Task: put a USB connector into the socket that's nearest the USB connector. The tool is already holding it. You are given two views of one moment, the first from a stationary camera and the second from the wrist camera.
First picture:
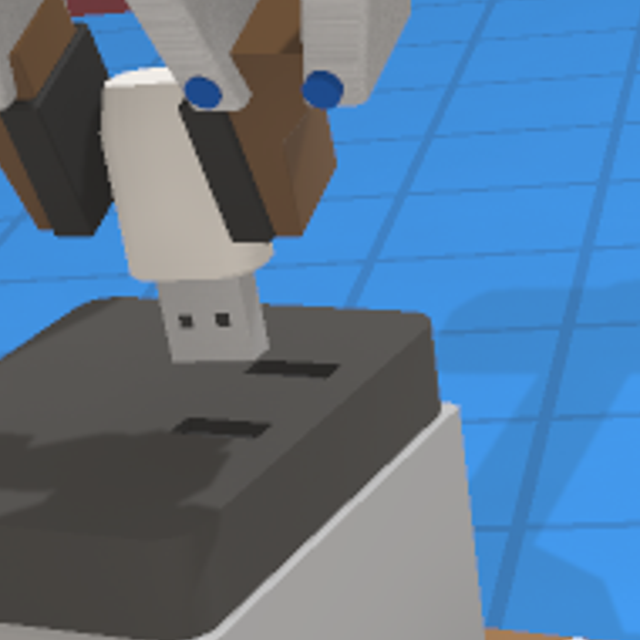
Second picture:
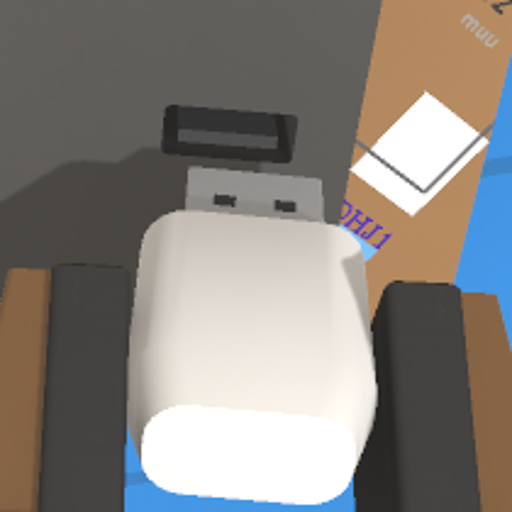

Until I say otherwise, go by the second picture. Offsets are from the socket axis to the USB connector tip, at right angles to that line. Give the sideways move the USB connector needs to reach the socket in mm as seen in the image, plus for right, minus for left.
-1.6 mm
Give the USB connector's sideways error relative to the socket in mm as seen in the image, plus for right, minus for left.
+1.6 mm
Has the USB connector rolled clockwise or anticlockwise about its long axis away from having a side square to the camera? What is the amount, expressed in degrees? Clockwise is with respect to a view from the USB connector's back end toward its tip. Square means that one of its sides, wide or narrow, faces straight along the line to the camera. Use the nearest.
Clockwise, 5 degrees
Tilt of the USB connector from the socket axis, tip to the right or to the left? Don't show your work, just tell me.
Right
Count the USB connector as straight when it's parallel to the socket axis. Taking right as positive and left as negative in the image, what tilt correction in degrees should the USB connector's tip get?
-4°
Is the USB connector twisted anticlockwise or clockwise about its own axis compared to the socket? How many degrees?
Anticlockwise, 1 degree
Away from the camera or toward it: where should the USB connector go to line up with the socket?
Toward it
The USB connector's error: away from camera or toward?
Away from the camera.
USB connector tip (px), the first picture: x=221, y=356
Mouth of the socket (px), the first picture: x=221, y=428
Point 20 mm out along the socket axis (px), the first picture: x=200, y=282
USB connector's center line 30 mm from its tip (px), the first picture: x=174, y=131
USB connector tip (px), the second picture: x=252, y=193
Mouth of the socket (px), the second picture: x=229, y=134
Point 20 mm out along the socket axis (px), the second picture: x=241, y=247
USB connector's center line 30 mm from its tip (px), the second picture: x=249, y=394
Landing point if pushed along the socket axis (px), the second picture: x=246, y=139
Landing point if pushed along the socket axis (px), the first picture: x=231, y=430
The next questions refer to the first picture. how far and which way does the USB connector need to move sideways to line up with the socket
1.3 mm left
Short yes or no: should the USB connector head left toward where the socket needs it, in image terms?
Yes
